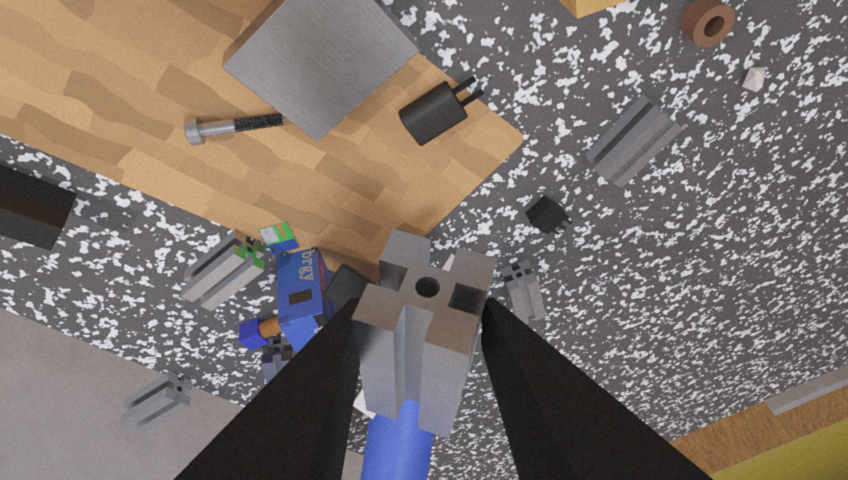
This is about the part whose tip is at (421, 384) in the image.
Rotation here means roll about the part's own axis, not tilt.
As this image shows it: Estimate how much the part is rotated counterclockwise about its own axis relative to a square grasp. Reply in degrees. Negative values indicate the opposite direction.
-20
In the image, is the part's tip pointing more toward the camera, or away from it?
away
